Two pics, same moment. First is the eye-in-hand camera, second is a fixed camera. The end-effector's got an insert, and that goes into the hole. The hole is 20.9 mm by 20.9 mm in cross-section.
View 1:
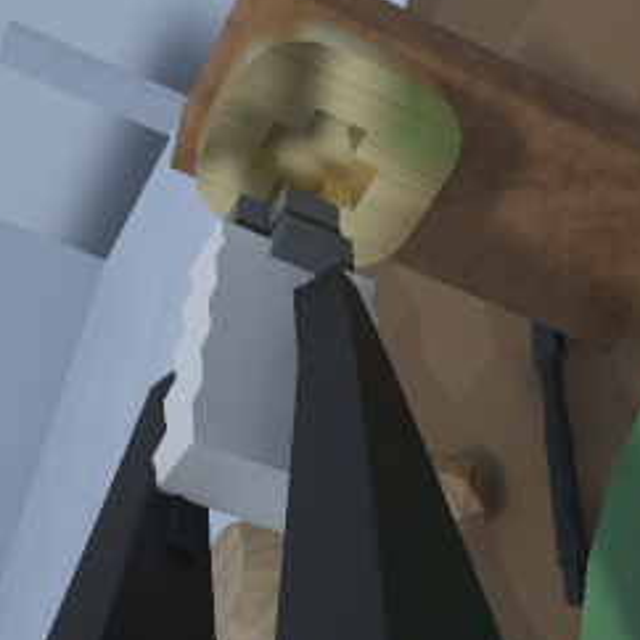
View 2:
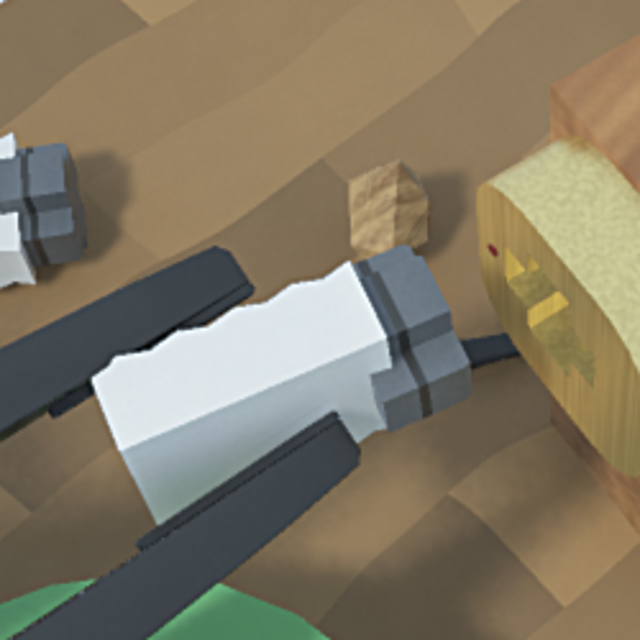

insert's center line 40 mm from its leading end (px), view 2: [156, 439]
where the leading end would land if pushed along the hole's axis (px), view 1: [282, 192]
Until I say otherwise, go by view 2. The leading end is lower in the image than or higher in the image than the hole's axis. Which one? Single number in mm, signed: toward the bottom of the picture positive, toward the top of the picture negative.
-7.6
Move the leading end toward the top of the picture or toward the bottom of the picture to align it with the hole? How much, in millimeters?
down, 7.6 mm
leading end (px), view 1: [284, 234]
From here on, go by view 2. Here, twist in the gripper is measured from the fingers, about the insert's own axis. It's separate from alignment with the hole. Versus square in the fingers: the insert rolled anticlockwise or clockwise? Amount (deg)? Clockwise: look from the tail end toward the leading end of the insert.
anticlockwise, 26°
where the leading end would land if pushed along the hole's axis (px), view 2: [519, 271]
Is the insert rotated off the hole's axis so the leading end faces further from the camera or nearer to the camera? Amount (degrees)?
nearer, 5°
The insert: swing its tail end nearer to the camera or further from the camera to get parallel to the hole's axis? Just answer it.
nearer
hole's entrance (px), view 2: [549, 317]
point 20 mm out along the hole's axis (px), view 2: [425, 394]
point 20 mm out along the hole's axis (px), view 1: [321, 233]
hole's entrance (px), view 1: [314, 167]
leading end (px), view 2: [441, 318]
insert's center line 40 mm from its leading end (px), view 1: [270, 464]
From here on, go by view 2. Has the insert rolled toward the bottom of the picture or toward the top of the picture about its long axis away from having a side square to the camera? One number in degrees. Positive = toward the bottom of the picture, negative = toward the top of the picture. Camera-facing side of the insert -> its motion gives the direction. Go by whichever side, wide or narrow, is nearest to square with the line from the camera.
-27
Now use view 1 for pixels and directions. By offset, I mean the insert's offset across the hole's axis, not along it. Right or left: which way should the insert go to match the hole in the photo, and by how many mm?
Right, 6.0 mm
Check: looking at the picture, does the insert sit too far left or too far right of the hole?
Too far left
